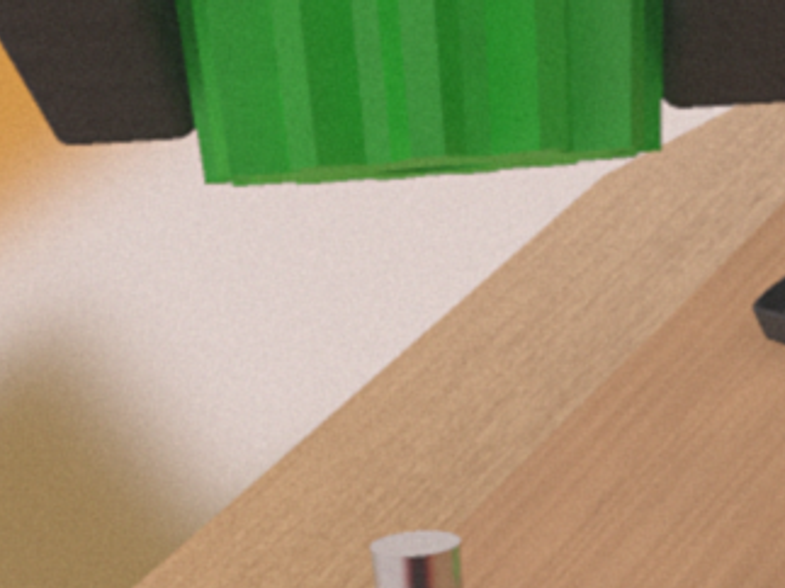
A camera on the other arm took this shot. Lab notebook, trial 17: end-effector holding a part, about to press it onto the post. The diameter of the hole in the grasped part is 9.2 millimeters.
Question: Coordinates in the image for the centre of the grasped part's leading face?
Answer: (433, 169)
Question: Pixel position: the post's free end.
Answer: (415, 543)
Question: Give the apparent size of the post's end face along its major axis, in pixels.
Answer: 91
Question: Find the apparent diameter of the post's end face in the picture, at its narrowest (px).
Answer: 24
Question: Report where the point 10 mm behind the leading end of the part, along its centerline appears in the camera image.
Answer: (422, 16)
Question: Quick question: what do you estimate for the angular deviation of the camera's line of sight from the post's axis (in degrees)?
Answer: 75
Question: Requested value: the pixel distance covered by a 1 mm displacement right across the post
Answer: 11.3
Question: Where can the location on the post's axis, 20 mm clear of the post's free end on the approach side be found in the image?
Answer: (392, 300)
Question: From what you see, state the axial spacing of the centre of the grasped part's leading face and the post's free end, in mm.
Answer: 29.2
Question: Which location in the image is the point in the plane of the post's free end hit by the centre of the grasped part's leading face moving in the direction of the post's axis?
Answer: (461, 537)
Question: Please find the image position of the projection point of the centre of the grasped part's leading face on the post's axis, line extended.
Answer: (380, 172)
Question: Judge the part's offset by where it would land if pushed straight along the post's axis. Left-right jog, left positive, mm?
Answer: 4.1 mm
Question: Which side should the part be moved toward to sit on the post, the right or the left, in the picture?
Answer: left
